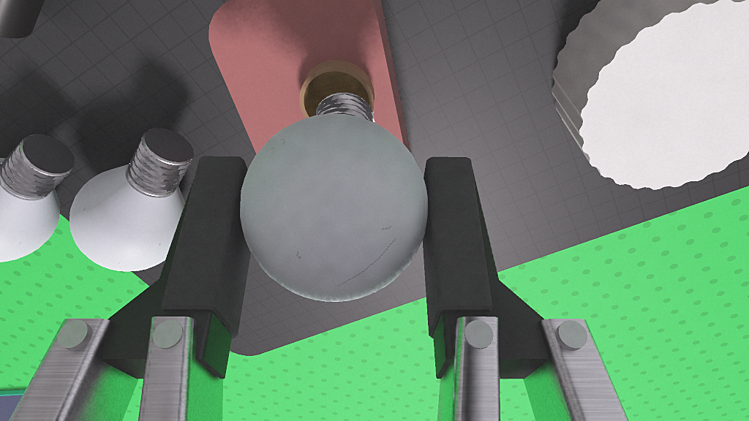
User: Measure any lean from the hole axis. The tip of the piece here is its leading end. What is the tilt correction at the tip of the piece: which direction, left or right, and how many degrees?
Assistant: Right, 2°

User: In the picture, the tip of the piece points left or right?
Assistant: left

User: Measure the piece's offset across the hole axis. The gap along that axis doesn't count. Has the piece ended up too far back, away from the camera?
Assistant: Yes

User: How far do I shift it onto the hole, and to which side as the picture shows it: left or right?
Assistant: 3.0 mm to the left

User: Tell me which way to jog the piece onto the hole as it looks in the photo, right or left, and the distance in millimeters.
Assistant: Left, 3.0 millimeters
